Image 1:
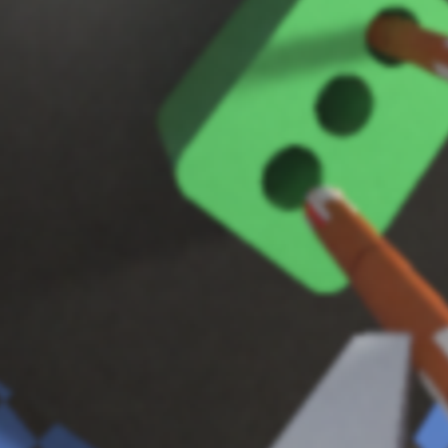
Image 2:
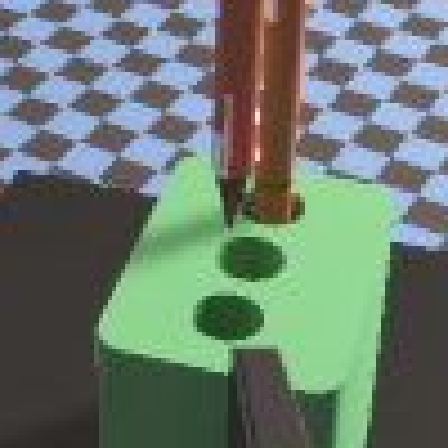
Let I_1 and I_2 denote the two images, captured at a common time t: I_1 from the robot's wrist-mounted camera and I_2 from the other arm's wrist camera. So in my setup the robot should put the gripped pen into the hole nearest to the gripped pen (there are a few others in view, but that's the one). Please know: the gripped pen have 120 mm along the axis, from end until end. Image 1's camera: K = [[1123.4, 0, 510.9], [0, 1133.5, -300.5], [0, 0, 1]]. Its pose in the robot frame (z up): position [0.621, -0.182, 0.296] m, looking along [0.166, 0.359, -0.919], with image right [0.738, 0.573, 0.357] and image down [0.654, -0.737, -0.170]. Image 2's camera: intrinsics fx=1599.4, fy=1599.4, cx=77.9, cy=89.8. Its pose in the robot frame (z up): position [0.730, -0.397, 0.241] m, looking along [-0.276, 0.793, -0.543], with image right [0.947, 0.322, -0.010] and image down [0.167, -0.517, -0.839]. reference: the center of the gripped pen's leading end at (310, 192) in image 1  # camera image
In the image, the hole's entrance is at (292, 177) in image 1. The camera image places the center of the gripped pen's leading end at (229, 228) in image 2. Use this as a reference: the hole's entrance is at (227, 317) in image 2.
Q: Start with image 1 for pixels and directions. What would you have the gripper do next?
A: It's lined up and straight, so guide it straight in.
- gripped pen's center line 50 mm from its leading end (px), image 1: (378, 275)
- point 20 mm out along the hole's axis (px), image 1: (312, 202)
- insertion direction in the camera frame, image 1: [-0.36, 0.17, 0.92]
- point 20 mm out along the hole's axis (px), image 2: (232, 221)
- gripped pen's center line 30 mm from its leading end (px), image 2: (237, 71)
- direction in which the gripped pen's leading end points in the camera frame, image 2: [0.01, 0.84, 0.54]
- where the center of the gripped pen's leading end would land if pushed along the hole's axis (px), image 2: (225, 312)
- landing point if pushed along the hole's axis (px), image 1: (292, 171)
